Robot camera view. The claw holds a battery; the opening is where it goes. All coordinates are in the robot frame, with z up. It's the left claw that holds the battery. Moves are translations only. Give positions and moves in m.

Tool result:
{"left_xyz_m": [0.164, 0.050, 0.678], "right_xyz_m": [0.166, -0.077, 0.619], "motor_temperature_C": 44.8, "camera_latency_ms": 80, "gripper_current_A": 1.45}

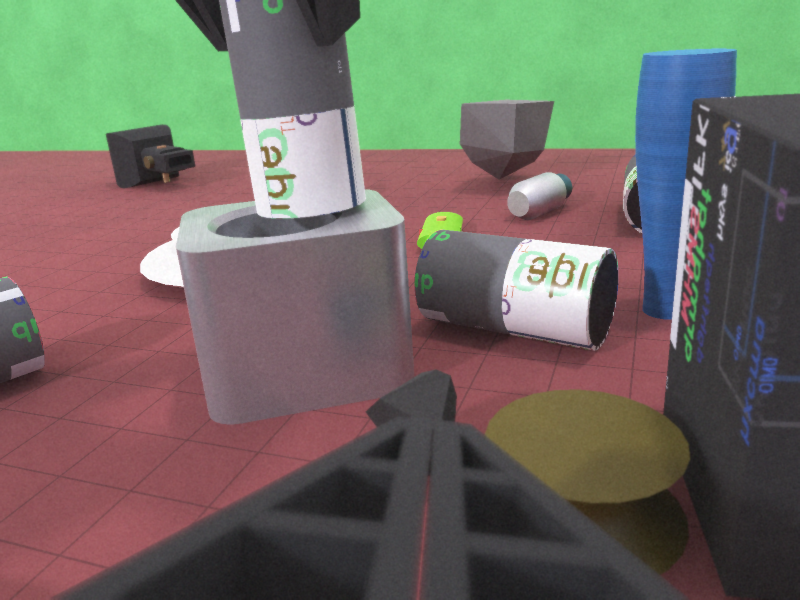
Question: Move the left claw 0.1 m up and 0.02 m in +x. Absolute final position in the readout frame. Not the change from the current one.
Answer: [0.184, 0.050, 0.778]
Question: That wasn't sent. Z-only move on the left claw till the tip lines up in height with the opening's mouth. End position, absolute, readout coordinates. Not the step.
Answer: [0.164, 0.050, 0.677]
